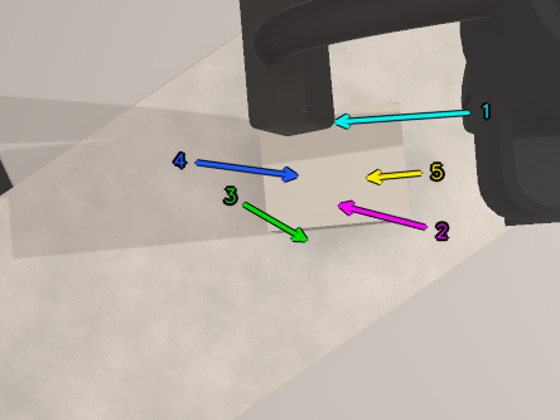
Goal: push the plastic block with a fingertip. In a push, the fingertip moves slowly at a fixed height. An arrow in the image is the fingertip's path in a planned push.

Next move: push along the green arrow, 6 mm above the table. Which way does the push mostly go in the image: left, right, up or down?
right

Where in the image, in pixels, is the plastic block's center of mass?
(332, 174)

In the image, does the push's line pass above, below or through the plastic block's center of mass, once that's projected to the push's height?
Below it

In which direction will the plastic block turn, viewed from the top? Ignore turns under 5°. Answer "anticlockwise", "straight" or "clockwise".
anticlockwise
